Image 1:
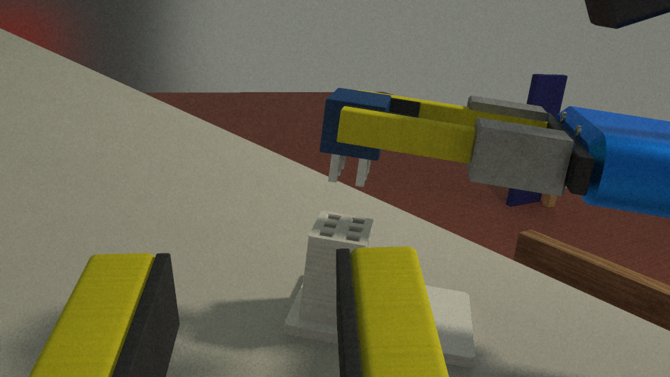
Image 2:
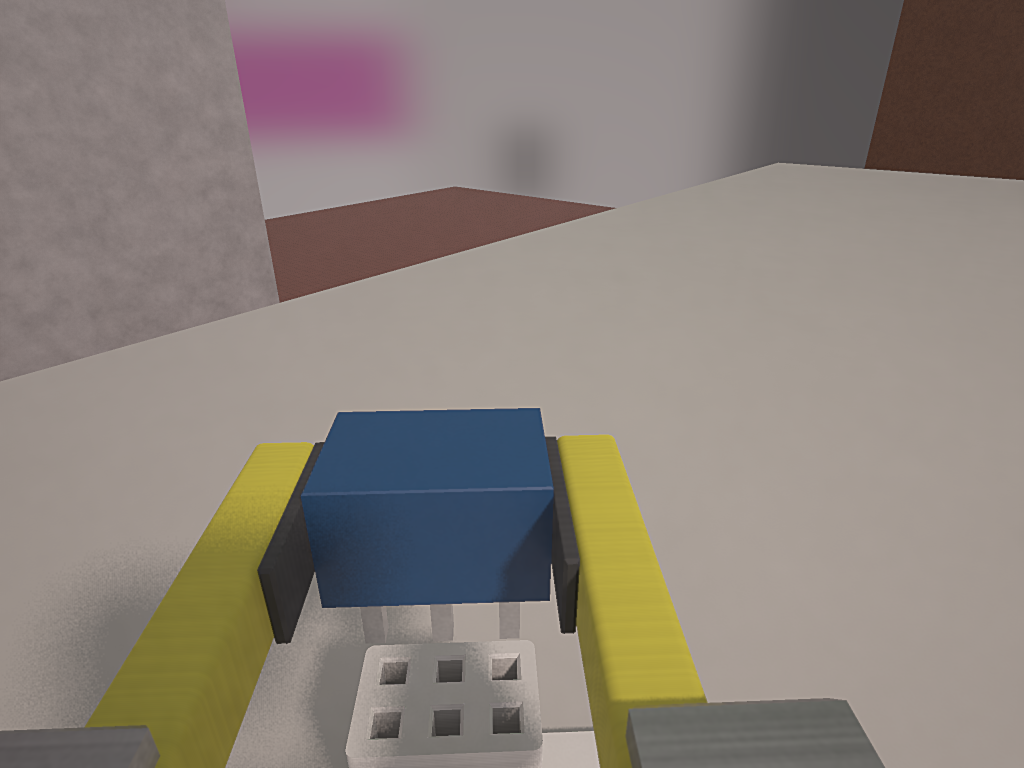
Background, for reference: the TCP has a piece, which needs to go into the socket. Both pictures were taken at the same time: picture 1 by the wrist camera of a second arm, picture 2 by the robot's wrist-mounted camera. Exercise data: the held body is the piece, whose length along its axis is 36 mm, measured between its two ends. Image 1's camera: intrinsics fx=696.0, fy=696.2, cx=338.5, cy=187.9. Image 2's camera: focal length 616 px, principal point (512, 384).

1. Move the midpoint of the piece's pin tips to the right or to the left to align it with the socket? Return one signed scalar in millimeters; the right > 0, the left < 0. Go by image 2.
-1
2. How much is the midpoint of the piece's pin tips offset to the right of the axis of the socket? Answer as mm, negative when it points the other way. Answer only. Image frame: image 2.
1
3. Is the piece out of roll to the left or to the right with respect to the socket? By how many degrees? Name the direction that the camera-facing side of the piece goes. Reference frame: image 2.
0°
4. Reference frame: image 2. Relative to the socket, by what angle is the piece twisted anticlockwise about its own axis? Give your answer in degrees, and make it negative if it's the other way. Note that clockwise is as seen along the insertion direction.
0
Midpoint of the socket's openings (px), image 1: (342, 227)
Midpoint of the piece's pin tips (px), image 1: (349, 176)
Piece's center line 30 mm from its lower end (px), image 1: (358, 111)
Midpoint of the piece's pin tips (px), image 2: (445, 607)
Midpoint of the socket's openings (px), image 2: (447, 693)
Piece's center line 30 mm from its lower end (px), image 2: (436, 477)
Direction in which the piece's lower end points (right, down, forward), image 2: [0.00, 0.90, 0.44]
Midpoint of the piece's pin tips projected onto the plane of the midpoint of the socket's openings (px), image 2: (451, 692)
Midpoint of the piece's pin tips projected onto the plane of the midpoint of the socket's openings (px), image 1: (342, 226)
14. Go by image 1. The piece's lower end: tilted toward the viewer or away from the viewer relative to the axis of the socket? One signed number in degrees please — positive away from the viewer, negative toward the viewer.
0
